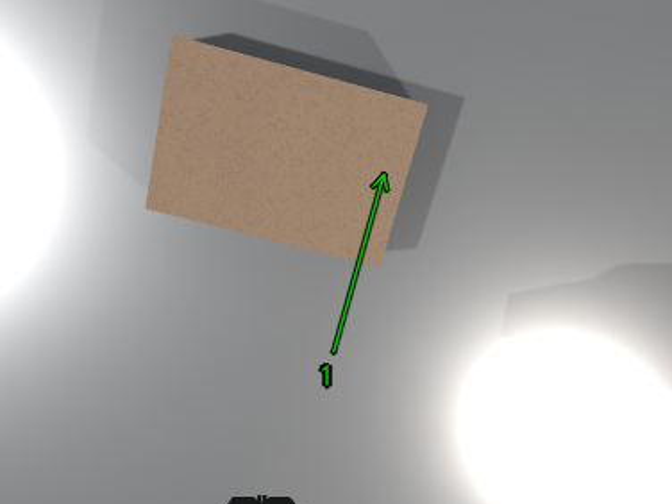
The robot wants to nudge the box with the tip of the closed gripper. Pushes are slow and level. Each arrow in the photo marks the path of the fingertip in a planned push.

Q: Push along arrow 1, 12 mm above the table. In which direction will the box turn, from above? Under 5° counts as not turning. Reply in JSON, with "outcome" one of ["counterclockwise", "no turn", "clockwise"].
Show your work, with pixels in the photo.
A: The push goes from [333, 352] to [383, 174].
In the photo, it goes mostly up.
The center of mass is at [282, 155].
The push's line passes right of the center of mass.
Pushing up, right of the center of mass, turns it counterclockwise.
Answer: {"outcome": "counterclockwise"}
